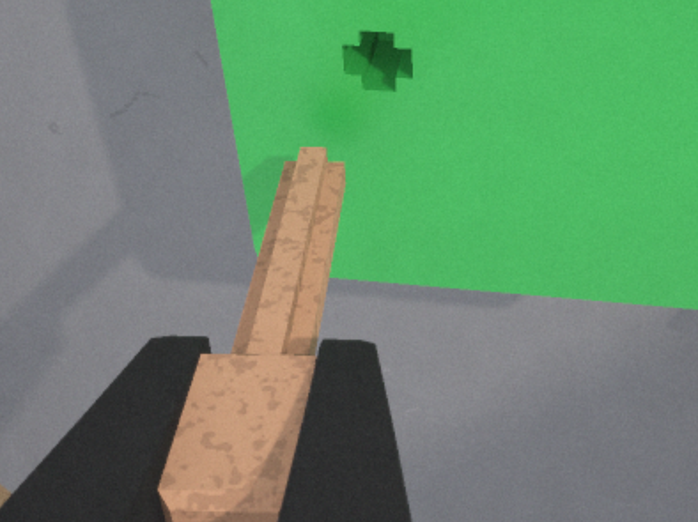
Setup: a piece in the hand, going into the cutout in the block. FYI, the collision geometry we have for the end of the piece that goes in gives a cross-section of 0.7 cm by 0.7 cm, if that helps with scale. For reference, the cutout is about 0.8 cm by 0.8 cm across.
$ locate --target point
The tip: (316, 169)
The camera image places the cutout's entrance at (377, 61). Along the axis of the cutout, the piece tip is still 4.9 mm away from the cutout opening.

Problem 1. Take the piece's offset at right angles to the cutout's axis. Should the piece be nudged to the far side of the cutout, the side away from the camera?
No

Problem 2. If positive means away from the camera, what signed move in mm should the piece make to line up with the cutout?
-14.2 mm

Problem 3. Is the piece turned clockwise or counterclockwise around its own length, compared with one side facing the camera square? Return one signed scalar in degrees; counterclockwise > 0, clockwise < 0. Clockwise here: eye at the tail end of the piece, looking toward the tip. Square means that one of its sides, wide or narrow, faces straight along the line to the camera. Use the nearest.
+15

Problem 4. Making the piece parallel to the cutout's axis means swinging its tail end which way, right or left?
left

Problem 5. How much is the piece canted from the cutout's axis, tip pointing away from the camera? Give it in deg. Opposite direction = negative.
+6

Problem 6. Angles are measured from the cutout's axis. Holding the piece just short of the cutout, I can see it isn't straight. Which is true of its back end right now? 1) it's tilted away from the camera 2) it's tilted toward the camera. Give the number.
2

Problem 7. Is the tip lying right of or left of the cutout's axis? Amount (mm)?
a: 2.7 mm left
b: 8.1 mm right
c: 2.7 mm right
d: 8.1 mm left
a

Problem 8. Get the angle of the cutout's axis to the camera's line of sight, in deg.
35

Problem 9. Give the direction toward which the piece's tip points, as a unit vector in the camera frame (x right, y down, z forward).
[0.03, -0.54, 0.84]

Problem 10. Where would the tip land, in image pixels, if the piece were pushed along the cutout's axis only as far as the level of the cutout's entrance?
(325, 144)

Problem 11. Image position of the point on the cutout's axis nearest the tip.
(369, 86)
